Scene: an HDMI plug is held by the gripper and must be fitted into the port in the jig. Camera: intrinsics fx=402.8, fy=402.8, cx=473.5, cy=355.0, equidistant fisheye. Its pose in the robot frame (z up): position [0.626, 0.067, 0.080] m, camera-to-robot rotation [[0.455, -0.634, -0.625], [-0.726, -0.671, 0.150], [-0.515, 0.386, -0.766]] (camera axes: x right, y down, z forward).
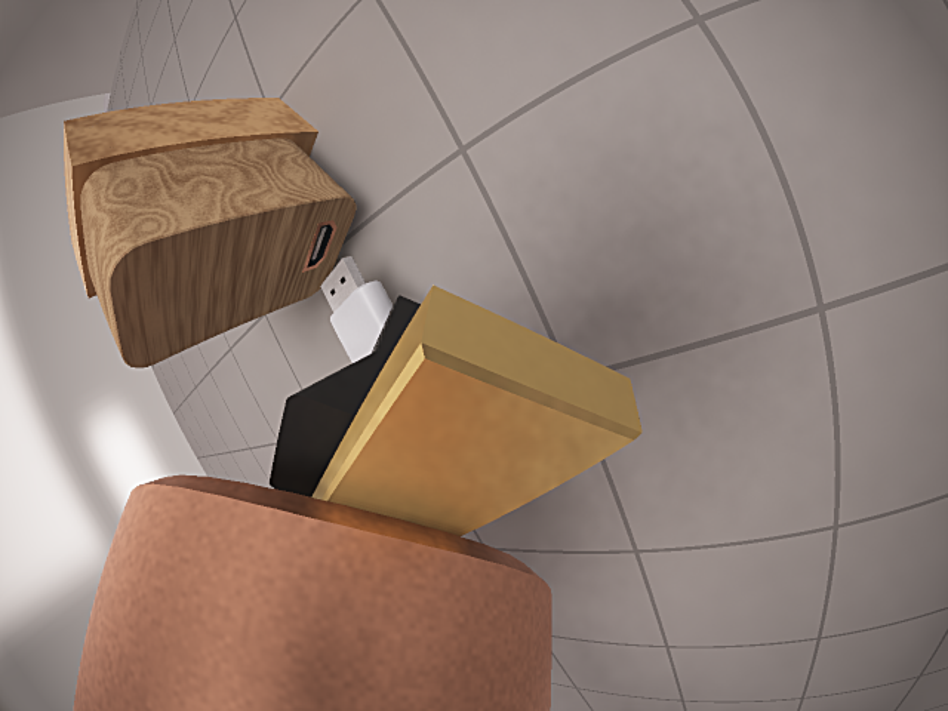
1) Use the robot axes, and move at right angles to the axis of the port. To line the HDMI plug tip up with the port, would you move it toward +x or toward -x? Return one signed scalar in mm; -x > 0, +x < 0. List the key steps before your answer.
Move to the right ≈ 1.0 mm, along [0.70, -0.04, -0.71]
Move away from the viewer ≈ 1.0 mm, along [-0.71, 0.04, -0.70]
x: 1.0 × 0.7 + 1.0 × -0.71 = 0.0 mm
Answer: 0.0

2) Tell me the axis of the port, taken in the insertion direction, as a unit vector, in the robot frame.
[0.06, 1.00, 0.00]

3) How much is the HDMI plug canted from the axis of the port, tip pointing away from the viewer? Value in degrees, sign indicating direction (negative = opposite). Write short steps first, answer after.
If it were straight, the HDMI plug would be seen about 61° from end-on
It's seen about 71° from end-on
Its tail end leans 71 - 61 = 10° away from the viewer, so its tip points toward the viewer
Answer: -10

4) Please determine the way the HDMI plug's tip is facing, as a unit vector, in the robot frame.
[0.34, 0.94, -0.07]

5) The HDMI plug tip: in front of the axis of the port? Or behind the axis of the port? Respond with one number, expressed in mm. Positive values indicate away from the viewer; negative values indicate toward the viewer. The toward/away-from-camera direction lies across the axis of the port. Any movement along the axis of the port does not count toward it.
-1.0

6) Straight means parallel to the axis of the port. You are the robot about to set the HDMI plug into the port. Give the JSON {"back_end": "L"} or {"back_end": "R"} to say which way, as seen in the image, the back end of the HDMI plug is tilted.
{"back_end": "L"}
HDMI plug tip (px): (337, 270)
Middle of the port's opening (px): (320, 245)
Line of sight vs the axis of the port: 57°
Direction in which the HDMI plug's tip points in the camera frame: [-0.49, -0.87, -0.02]
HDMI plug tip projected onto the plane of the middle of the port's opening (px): (316, 246)
